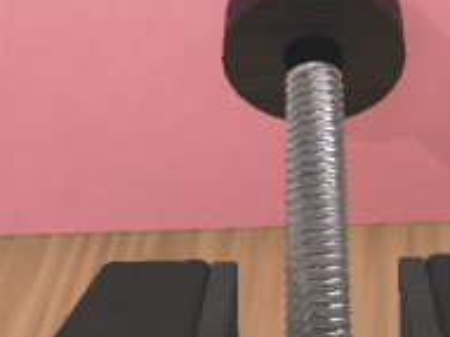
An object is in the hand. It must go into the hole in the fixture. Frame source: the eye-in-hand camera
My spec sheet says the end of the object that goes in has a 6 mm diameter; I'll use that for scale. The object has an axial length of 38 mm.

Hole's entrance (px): (314, 58)
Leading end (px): (314, 76)
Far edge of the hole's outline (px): (314, 80)
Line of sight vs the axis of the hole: 44 deg
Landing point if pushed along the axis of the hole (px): (314, 58)
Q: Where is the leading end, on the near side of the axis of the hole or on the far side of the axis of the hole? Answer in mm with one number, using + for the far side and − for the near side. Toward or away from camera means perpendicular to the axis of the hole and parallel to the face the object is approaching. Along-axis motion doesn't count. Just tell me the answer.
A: 0.0
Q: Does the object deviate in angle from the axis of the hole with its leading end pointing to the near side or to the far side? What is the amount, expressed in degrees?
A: Near side, 11 deg
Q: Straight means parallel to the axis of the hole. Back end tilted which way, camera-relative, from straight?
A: Away from the camera.
